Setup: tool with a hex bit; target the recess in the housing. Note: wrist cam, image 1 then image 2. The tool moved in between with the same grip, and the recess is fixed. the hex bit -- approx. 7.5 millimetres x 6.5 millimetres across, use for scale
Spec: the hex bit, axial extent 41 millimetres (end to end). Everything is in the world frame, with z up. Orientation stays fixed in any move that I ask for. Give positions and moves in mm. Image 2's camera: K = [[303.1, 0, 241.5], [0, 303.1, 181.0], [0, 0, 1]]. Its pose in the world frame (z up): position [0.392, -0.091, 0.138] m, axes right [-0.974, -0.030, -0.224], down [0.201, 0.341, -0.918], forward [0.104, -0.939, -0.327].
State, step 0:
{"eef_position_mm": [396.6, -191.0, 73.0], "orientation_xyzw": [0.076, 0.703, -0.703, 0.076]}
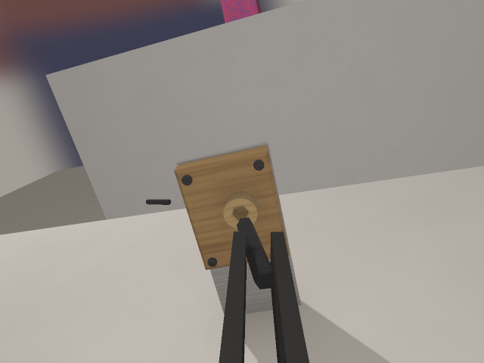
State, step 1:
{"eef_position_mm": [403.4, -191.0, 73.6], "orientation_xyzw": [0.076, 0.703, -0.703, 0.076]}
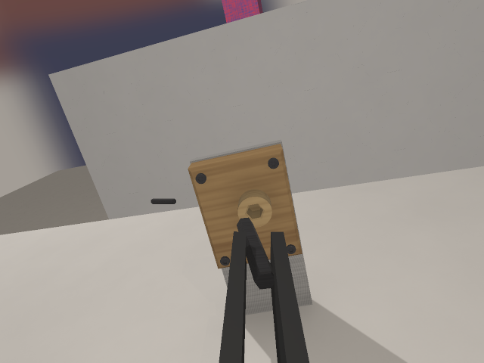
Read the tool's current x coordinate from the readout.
403.4 mm
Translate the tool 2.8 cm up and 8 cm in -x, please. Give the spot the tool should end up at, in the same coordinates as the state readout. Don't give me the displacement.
[323.4, -191.0, 101.6]
